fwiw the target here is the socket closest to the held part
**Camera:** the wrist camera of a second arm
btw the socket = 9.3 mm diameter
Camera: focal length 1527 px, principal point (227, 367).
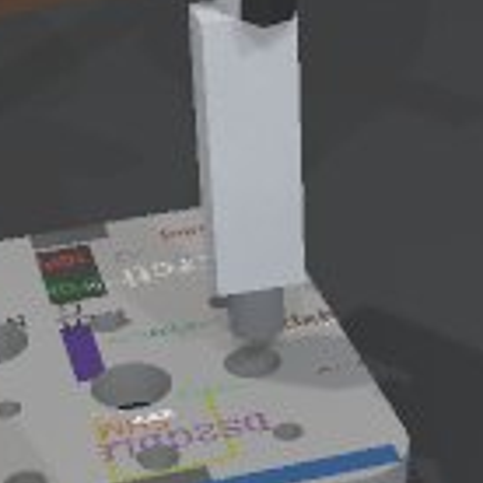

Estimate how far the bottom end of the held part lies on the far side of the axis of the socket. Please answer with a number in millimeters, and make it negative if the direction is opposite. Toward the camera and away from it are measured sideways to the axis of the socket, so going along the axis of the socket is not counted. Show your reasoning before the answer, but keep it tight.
Leading end at (257, 328), socket at (252, 362)
Gap along the axis ≈ 4.5 mm
Pushed straight in, it lands at (258, 351)
Its miss has a component of 10.3 px away from the camera
Scale that way ≈ 3.39 px/mm
Offset = 10.3 / 3.39 = 3.0 mm
=> 3.0
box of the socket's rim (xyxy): [224, 346, 281, 378]
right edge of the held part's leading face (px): (283, 326)
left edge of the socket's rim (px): (223, 363)
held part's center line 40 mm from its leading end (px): (245, 93)
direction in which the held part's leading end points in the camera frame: [0.05, 0.86, 0.52]
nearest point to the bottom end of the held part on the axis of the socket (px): (251, 338)
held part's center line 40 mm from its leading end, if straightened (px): (245, 97)
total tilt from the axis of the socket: 3°
